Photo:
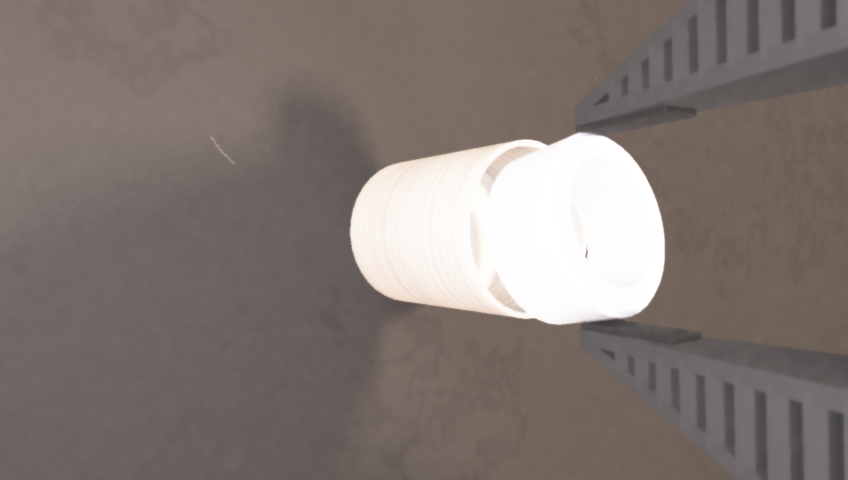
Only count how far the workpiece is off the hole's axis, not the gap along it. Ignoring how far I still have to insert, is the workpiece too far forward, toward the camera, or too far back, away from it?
It's too far forward.

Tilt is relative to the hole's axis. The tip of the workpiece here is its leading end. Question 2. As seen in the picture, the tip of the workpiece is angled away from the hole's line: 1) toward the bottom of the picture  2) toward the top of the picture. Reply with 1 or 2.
1

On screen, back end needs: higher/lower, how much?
Lower, 11°

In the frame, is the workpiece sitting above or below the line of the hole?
Below

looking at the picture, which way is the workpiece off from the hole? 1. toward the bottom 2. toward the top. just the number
1

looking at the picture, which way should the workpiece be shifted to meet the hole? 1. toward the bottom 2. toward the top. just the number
2
